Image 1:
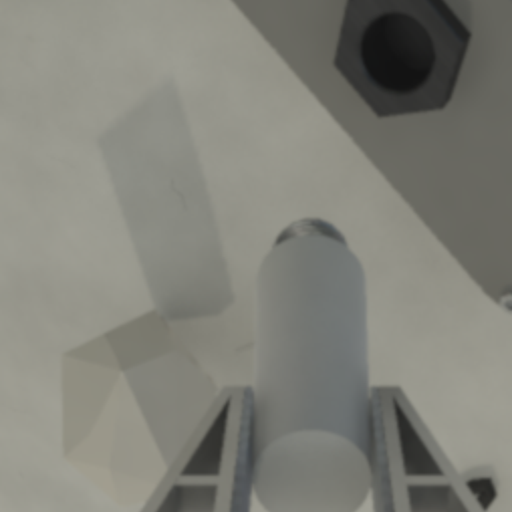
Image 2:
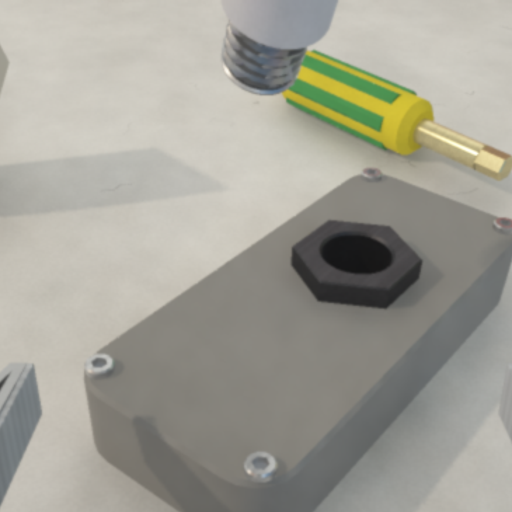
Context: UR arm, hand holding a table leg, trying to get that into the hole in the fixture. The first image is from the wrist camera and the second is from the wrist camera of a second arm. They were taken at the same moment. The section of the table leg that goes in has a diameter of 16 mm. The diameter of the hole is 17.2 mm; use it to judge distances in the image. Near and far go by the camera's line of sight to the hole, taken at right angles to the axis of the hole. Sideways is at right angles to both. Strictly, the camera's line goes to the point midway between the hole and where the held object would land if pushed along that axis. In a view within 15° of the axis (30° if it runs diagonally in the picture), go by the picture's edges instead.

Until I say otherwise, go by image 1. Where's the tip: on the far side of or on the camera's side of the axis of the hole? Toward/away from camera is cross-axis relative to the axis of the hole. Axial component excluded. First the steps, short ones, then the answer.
Image 1: tip at (310, 254), hole at (395, 54)
Image 2: tip at (258, 66), hole at (357, 252)
Let g be the gap along the axis, d the offset away from image 1's camera, and s the offset downward in image 1
s ≈ 17.0 mm
In image 1 it looks 37.0 mm out along the axis: 0.47 g + 0.88 d - 0.07 s = 37.0
In image 2 it looks 33.8 mm out along the axis: 0.83 g + 0.23 d - 0.5 s = 33.8
Solving: g = 45.7 mm, d = 19.0 mm
Answer: Far side
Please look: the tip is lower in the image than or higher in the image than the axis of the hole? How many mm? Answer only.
Lower, 17.0 mm
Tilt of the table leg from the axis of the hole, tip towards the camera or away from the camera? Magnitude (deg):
Away, 23°
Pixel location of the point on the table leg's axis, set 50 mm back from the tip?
(311, 379)
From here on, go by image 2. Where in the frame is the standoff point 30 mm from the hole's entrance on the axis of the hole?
(373, 136)
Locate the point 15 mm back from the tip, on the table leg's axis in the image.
(276, 6)
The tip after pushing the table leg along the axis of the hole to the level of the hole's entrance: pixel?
(252, 256)
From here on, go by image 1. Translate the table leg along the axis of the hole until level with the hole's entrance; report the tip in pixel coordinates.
(394, 162)
